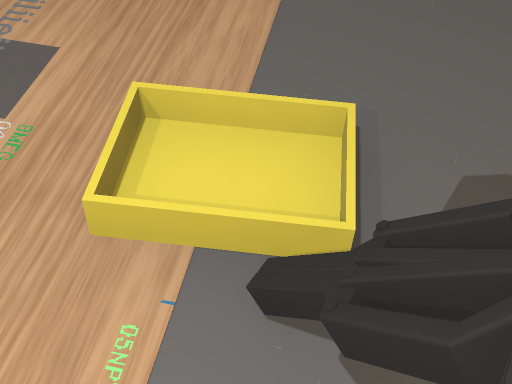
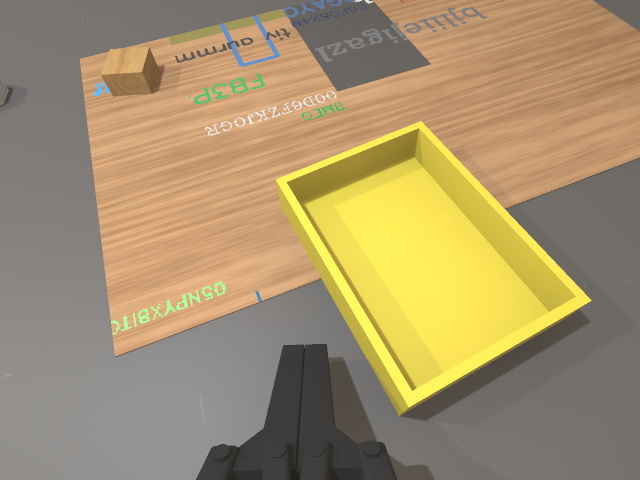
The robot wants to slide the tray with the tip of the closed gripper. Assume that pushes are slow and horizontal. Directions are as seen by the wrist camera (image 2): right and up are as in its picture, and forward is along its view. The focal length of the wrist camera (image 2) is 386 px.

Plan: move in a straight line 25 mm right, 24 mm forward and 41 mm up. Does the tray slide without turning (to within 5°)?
No.

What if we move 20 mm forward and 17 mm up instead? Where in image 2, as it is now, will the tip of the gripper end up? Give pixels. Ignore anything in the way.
(307, 309)

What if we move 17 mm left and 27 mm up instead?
(263, 293)

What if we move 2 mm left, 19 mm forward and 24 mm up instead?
(303, 293)
